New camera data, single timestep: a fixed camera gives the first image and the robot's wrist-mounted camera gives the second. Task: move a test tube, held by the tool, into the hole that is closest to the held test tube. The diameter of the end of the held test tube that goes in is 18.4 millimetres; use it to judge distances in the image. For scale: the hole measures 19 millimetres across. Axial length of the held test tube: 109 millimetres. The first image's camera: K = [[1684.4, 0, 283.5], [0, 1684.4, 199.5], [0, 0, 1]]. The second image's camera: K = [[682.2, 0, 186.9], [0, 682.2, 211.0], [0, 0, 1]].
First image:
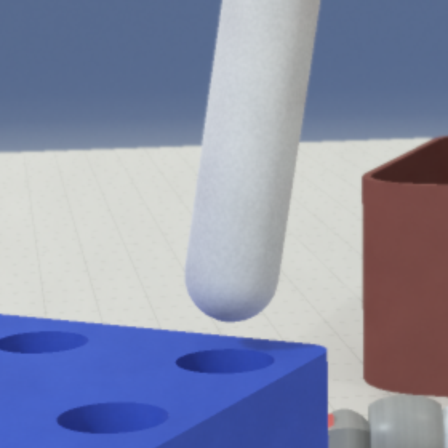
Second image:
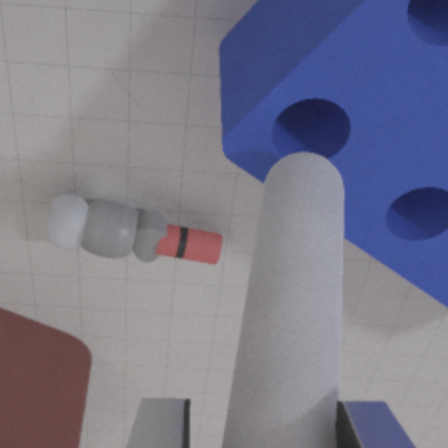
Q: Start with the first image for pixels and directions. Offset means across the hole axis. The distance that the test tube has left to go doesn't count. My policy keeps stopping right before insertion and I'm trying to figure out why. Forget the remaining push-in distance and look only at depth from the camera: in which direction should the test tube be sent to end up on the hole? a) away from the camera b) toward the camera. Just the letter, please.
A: b
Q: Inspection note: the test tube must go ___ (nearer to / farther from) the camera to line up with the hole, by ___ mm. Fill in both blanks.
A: Nearer to, 6.2 mm
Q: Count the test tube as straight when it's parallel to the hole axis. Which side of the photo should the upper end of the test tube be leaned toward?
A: The left.
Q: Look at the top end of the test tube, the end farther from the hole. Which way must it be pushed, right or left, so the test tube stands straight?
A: Left
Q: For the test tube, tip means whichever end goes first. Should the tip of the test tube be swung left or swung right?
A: It should be swung right.
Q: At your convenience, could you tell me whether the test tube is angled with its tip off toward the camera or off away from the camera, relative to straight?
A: Toward
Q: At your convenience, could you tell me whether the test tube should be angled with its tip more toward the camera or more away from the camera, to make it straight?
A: Away
